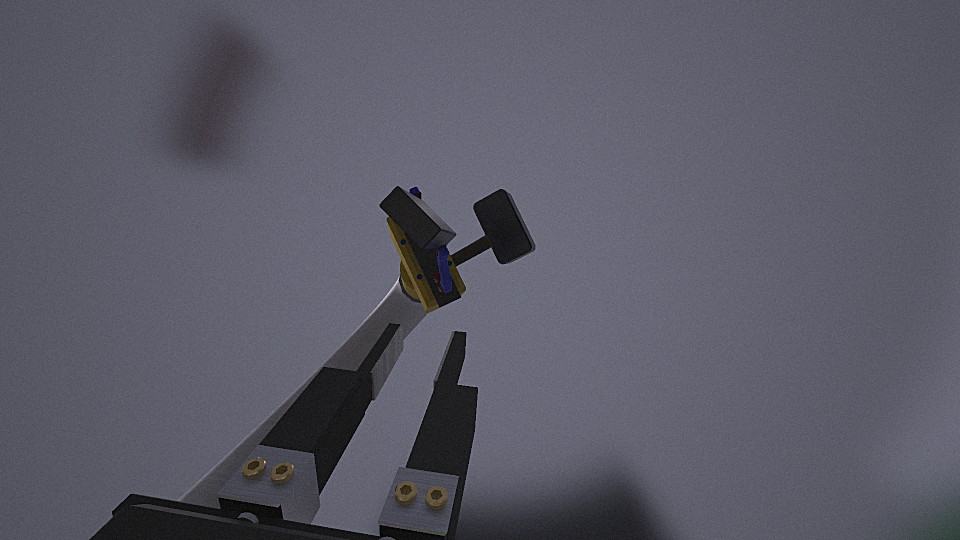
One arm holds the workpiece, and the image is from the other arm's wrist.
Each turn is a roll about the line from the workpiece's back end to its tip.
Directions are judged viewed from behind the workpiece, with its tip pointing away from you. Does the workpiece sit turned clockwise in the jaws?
yes
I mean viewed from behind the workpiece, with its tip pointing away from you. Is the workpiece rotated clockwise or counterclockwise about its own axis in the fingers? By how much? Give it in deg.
clockwise, 18°
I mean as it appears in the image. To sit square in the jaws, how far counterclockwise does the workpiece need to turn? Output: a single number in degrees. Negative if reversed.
-18
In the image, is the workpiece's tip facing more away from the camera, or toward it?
toward
